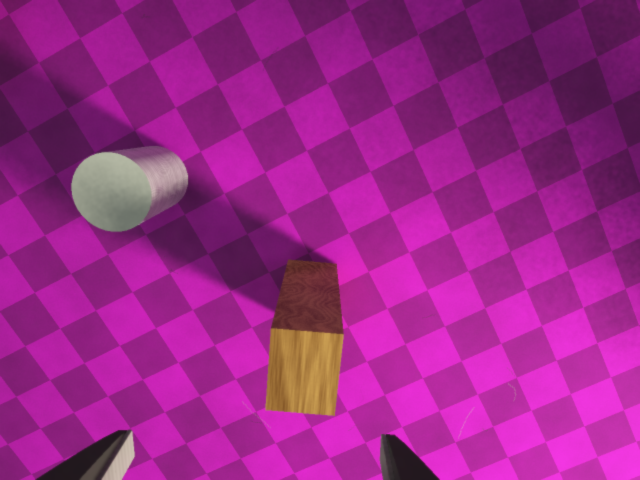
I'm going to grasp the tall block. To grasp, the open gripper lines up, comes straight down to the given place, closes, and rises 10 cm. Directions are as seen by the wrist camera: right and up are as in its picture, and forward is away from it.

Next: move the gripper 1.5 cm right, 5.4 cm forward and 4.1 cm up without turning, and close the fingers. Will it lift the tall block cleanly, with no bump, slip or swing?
Yes.

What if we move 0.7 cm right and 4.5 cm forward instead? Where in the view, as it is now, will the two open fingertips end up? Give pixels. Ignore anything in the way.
(195, 394) and (382, 397)
